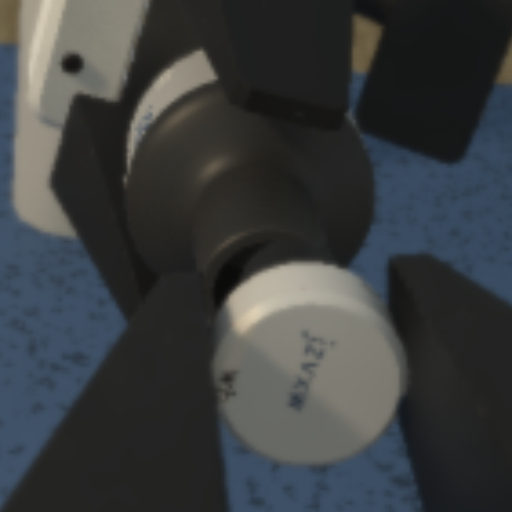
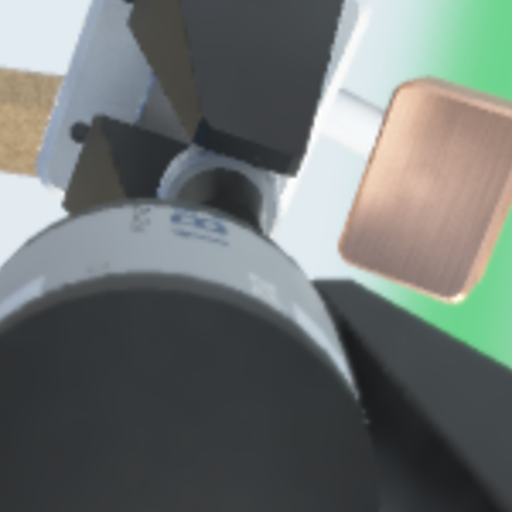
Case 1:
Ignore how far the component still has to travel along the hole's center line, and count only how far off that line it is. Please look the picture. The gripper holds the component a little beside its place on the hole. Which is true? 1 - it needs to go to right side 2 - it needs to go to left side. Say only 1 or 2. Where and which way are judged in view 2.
2

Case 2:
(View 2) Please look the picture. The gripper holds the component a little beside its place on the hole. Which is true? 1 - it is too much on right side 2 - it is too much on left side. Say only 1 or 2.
1

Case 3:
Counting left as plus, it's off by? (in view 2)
-10 mm

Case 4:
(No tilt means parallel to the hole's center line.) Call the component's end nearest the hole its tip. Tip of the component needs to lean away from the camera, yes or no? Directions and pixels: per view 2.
Yes

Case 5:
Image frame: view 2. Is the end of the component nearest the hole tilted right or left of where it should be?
left

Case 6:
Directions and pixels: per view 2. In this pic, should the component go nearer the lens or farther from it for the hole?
Nearer
